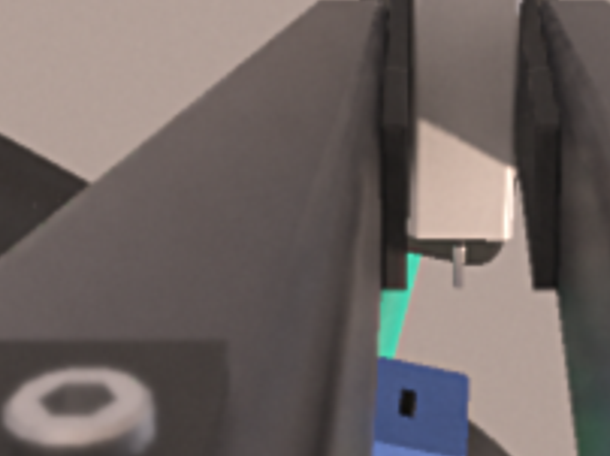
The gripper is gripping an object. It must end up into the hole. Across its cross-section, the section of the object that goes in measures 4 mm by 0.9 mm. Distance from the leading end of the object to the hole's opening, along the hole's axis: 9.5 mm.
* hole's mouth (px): (407, 403)
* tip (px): (458, 280)
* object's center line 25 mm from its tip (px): (465, 27)
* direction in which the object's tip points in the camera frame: [-0.02, 0.97, 0.25]
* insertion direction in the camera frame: [-0.21, 0.92, 0.33]
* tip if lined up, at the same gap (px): (429, 315)
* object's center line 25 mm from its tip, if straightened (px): (517, 41)
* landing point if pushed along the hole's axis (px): (437, 365)

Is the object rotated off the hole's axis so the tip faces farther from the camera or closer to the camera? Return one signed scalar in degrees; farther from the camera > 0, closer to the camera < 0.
-4

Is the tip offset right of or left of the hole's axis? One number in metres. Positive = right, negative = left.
0.0019

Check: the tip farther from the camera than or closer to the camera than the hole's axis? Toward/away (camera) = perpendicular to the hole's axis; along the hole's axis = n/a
farther

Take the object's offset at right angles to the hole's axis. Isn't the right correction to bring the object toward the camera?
Yes

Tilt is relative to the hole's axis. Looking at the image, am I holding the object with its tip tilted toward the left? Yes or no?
No

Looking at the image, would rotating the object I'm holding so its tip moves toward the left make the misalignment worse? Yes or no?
No

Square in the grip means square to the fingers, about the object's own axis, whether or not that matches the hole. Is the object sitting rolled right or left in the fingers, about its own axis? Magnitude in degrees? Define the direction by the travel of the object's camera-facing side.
Can't tell exactly from this view: somewhere between 13° left and 18° right. I'd look again from closer, or from another side.

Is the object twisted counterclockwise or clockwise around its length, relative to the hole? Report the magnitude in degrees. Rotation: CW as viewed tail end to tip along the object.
Unclear from this view: somewhere between 6° clockwise and 24° counterclockwise. A closer look or another angle would help.

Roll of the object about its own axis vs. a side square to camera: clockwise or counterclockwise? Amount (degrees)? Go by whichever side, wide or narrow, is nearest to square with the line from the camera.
Unclear from this view: probably between 25° clockwise and 5° counterclockwise. A closer look or another angle would help.
